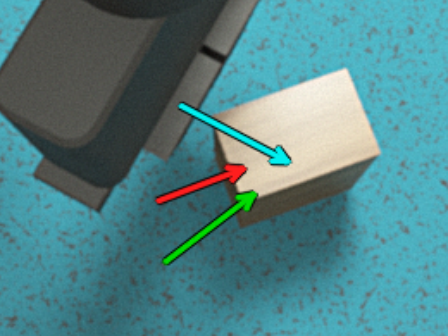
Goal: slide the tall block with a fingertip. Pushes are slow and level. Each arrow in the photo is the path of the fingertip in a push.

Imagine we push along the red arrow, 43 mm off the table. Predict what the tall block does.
It slides along with almost no turn.

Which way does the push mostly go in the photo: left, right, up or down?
right

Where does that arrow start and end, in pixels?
From (158, 200) to (242, 169)
